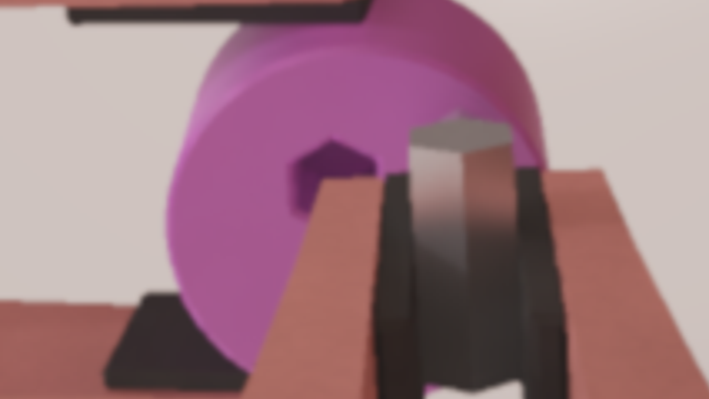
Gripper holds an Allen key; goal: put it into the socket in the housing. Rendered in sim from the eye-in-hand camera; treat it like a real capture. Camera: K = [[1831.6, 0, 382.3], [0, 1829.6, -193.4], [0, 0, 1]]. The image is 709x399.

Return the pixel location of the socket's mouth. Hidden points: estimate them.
(335, 186)
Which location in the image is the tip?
(461, 149)
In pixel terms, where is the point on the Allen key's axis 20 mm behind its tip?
(466, 249)
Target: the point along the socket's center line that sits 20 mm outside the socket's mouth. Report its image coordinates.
(321, 324)
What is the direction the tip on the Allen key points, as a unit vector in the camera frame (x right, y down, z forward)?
[0.03, -0.13, 0.99]
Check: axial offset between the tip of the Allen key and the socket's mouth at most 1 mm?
Yes
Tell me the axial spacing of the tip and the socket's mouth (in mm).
0
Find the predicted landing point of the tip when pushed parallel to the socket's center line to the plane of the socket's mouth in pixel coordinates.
(461, 147)
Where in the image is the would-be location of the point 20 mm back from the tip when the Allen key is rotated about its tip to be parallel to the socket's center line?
(468, 283)
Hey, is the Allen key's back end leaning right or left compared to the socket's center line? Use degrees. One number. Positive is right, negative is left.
-1
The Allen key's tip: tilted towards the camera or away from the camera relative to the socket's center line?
Away
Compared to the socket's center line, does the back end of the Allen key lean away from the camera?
No
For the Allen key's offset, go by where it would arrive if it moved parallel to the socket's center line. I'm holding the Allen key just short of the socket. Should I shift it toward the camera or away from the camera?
I should shift it away from the camera.
